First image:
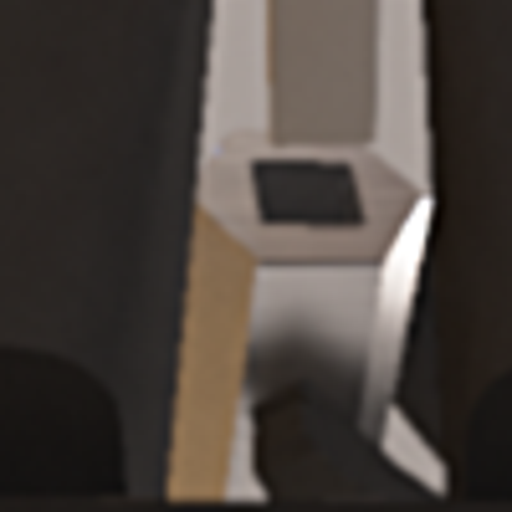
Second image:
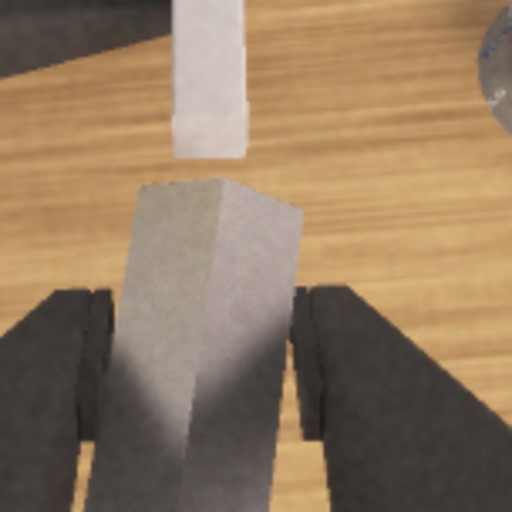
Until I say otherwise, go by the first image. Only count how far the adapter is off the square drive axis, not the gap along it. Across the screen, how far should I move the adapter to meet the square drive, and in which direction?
1.4 mm to the right

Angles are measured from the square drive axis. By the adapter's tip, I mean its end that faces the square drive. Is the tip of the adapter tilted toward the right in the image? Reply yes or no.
yes

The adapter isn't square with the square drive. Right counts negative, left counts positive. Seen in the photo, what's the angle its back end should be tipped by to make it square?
-7°

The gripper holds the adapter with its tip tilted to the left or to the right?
The tip is tilted to the right.

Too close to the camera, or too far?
Too far.

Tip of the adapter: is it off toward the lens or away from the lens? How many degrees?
Away from the lens, 9°

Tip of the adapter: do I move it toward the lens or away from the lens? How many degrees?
Toward the lens, 9°
